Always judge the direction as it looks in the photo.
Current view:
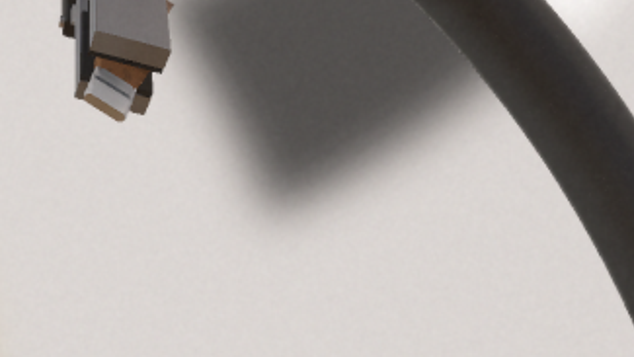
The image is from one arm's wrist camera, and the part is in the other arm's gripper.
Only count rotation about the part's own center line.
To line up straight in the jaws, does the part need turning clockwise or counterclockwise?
Counterclockwise
